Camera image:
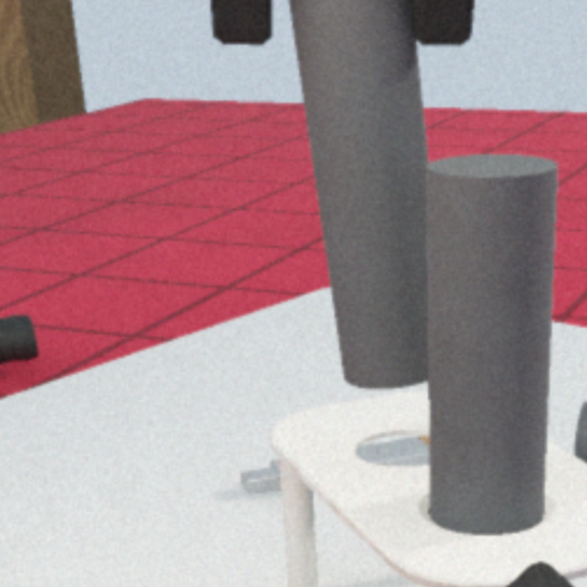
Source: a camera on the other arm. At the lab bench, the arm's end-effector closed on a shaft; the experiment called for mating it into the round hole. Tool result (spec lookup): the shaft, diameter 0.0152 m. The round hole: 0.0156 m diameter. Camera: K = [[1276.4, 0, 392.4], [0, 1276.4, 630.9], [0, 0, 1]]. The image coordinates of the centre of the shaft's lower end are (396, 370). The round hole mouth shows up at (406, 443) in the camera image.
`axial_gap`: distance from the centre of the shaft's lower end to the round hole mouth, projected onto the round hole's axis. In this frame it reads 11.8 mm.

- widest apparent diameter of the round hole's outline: 105 px
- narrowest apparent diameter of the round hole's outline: 38 px
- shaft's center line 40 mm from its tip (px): (359, 67)
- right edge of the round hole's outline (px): (458, 442)
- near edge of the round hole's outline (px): (406, 463)
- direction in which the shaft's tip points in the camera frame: [0.12, 0.86, 0.49]
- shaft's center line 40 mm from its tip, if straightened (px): (390, 65)
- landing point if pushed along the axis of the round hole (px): (398, 448)
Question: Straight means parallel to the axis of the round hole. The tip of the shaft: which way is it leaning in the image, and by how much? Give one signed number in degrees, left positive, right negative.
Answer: -5.7°
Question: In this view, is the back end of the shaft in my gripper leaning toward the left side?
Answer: Yes
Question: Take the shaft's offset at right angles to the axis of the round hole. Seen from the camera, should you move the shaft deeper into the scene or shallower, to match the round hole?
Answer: Deeper
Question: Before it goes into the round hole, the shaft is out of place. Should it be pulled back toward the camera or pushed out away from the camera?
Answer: Pushed out
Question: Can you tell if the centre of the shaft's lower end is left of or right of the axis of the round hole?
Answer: left
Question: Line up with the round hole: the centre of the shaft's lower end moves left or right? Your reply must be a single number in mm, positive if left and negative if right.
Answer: -1.2
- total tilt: 5.7°
